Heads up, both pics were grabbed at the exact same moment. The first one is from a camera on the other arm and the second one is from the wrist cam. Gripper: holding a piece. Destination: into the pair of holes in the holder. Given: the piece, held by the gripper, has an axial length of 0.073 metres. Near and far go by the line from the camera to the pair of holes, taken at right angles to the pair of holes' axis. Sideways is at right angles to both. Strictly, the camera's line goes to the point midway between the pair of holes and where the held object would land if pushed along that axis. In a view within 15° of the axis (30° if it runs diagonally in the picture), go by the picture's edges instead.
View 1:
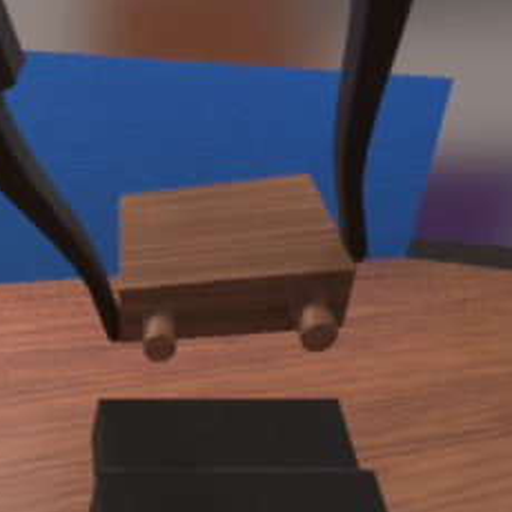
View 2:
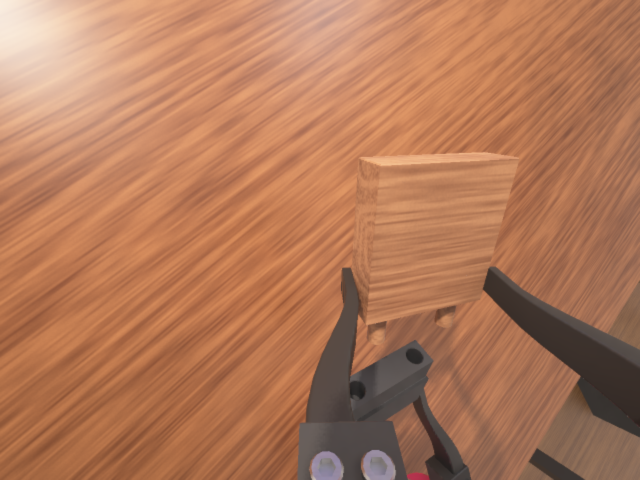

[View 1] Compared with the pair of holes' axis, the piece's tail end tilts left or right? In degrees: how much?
1° right
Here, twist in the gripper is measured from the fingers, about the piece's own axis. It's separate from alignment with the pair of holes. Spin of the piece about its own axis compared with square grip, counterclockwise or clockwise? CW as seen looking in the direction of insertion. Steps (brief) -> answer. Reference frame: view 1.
Across its tip, its midline runs from (144, 351) to (338, 338)
Square in the fingers, that would run from (147, 372) to (339, 314)
So it's rolled about 16° counterclockwise
Answer: counterclockwise
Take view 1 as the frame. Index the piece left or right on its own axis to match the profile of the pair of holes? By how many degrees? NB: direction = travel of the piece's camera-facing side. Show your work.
Across its tip, its midline runs from (144, 351) to (338, 338)
Matched to the pair of holes, that would run from (145, 336) to (332, 352)
So it's rolled about 10° left
Answer: 10° right
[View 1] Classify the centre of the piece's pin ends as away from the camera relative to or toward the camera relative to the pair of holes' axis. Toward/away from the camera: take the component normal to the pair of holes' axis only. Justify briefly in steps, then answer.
View 1: tip at (238, 344), pair of holes at (209, 417)
View 2: tip at (410, 331), pair of holes at (386, 371)
Let g be the gap along the axis, d the offset away from view 1's camera, and s the offset to the right in view 1
s ≈ 8.6 mm
In view 1 it looks 14.5 mm out along the axis: 0.82 g - 0.57 d + 0.02 s = 14.5
In view 2 it looks 19.5 mm out along the axis: 0.47 g + 0.75 d + 0.46 s = 19.5
Solving: g = 22.2 mm, d = 6.8 mm
Answer: away
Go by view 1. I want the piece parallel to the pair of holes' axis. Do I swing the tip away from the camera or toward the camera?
away
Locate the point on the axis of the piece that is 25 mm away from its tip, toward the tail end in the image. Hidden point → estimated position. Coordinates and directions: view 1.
(226, 289)
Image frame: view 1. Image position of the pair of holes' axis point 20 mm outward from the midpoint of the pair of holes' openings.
(195, 342)
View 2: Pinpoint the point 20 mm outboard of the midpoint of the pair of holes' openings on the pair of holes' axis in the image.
(394, 349)
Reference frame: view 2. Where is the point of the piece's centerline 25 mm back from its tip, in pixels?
(418, 281)
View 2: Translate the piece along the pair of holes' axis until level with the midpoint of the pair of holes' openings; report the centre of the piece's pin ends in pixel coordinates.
(400, 356)
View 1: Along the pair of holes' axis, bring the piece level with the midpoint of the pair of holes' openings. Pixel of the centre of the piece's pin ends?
(256, 425)
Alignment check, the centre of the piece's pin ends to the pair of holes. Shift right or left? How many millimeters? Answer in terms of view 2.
3.4 mm left
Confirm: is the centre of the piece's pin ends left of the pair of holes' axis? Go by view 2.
no
